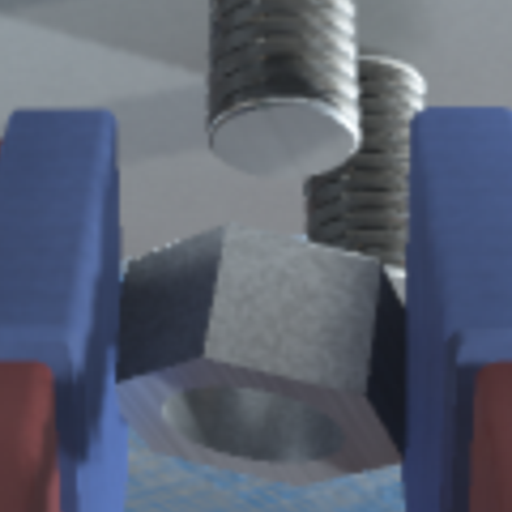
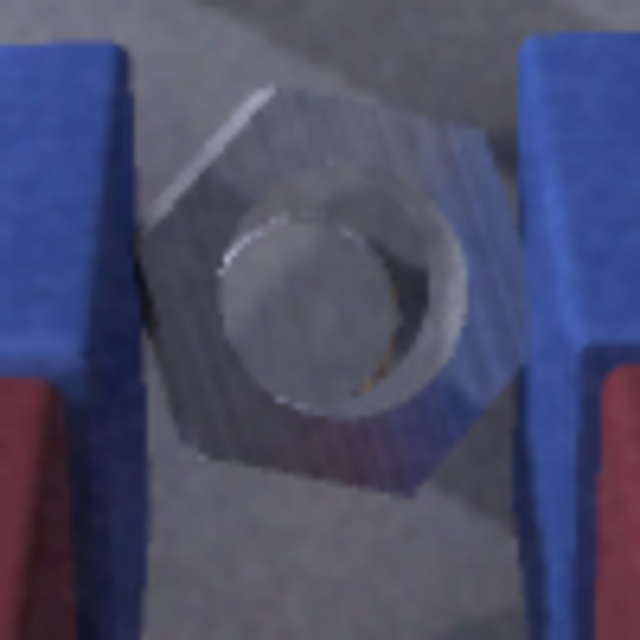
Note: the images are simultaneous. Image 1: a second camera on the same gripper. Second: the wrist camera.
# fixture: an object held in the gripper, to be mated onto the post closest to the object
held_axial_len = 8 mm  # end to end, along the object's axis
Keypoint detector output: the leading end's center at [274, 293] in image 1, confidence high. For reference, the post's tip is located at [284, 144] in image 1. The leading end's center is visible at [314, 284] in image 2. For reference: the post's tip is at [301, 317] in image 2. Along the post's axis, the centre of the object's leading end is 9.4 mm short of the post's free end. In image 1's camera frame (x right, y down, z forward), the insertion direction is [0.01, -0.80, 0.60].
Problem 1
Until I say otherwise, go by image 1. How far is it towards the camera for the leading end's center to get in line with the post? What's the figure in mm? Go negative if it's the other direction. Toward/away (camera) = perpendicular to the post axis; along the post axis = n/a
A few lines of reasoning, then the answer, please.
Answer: Leading end at [274, 293], post at [284, 144]
Gap along the axis ≈ 9.4 mm
Pushed straight on, it lands at [273, 158]
Its miss has a component of 14.7 px farther from the camera
Scale that way ≈ 7.83 px/mm
Offset = 14.7 / 7.83 = 1.9 mm
Final answer: 1.9
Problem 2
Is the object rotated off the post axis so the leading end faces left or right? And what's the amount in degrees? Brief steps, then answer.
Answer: Leading end at [274, 293]
10 mm back along its center line: [249, 450]
If it were straight, that would be at [275, 452]
The difference has a component of 26.5 px left
At about 17.26 px/mm, that's 26.5 / 17.26 = 1.5 mm
Its tail end leans asin(1.5 / 10) = 9° that way, so its leading end points right
Final answer: right, 9°
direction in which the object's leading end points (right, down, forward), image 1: [0.17, -0.79, 0.59]
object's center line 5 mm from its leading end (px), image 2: [331, 287]
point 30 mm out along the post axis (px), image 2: [298, 351]
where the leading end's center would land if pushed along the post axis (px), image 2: [314, 277]
